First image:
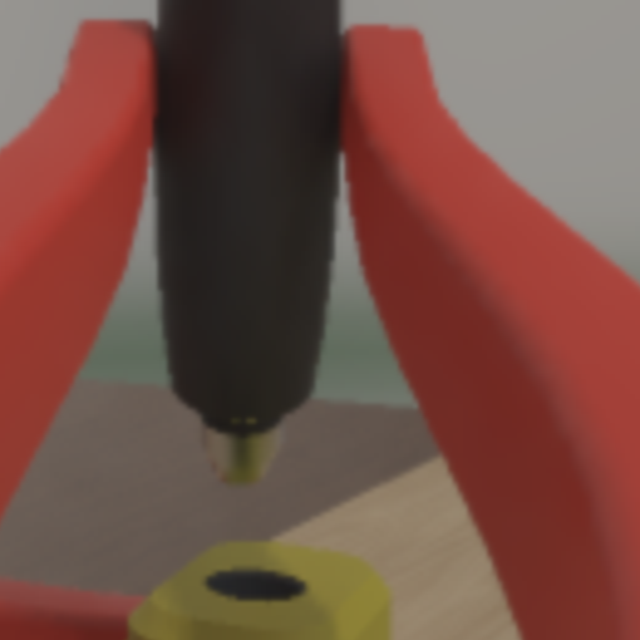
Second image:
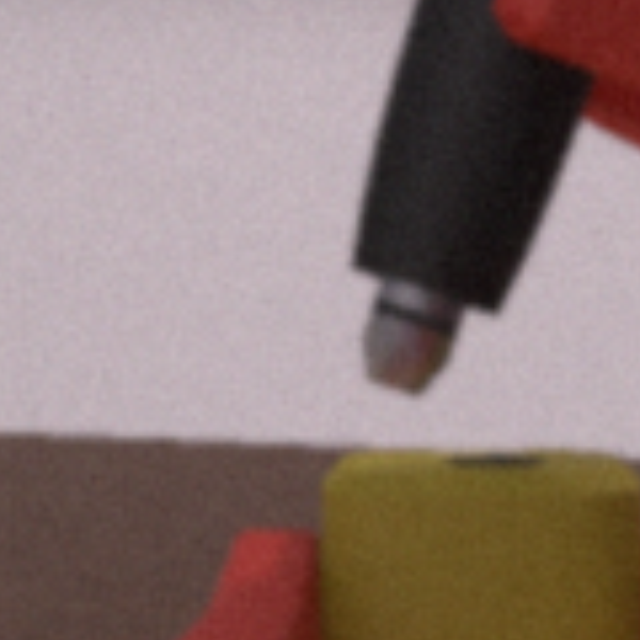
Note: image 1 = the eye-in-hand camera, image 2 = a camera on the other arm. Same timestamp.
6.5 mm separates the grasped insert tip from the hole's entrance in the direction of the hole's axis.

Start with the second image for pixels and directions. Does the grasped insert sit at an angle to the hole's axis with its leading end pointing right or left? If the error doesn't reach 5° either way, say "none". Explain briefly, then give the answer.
Leading end at [392, 389]
30 mm back along its center line: [499, 58]
If it were straight, that would be at [393, 38]
The difference has a component of 105.3 px right
At about 11.3 px/mm, that's 105.3 / 11.3 = 9.3 mm
Its tail end leans asin(9.3 / 30) = 18° that way, so its leading end points left
Final answer: Left

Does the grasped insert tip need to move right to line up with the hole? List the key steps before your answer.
Leading end at [392, 389], hole at [496, 460]
Gap along the axis ≈ 6.5 mm
Pushed straight in, it lands at [392, 468]
Its miss has a component of 103.9 px left
Scale that way ≈ 11.62 px/mm
Offset = 103.9 / 11.62 = 8.9 mm
Final answer: Yes

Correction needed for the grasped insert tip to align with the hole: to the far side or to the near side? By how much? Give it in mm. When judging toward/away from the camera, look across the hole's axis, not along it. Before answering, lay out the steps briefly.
The second image: leading end at [392, 389], hole at [496, 460]
The first image: leading end at [240, 471], hole at [255, 584]
Let g be the gap along the axis, d the offset away from the second image's camera, and s the offset to the right in the second image
s ≈ -8.9 mm
In the second image it looks 5.8 mm out along the axis: 0.99 g + 0.12 d = 5.8
In the first image it looks -1.9 mm across the axis (right is positive): 0.95 d - 0.31 s = -1.9
Solving: g = 6.5 mm, d = -4.9 mm
Final answer: Far side, 4.9 mm

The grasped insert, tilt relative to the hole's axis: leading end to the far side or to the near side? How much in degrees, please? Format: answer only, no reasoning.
Near side, 5°
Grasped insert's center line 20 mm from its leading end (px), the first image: [244, 260]
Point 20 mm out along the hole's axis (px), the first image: [266, 332]
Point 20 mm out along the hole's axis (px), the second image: [495, 228]
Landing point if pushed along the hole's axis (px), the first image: [236, 550]
